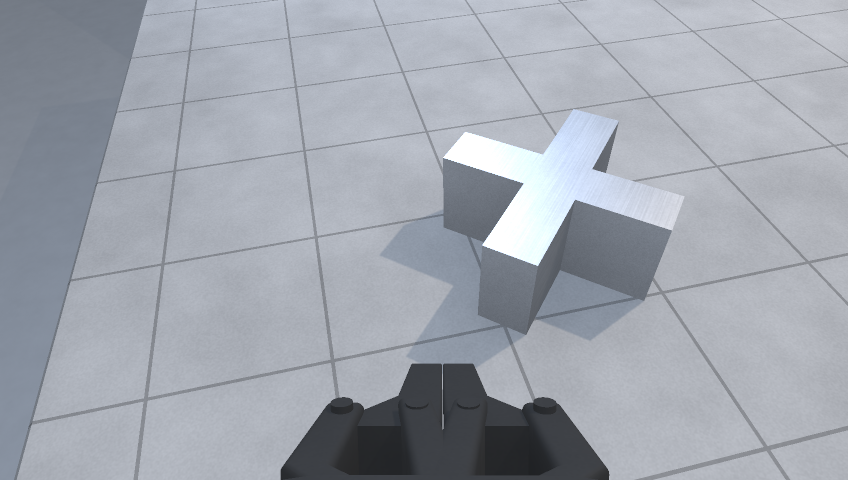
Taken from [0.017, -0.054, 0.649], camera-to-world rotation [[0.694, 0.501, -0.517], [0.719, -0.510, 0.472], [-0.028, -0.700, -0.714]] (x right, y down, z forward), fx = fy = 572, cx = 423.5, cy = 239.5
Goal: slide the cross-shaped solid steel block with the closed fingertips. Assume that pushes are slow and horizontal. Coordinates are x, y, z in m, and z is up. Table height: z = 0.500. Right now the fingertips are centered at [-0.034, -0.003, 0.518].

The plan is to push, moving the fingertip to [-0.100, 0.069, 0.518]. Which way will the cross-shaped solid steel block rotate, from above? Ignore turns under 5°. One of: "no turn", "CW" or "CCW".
CW

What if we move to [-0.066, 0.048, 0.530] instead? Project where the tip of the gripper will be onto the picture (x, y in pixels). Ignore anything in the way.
[486, 203]

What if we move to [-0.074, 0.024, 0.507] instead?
[413, 283]

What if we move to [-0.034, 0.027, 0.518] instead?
[520, 327]

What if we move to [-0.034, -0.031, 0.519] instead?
[356, 475]

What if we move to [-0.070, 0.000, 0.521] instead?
[362, 303]

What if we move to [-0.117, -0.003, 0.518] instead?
[263, 235]
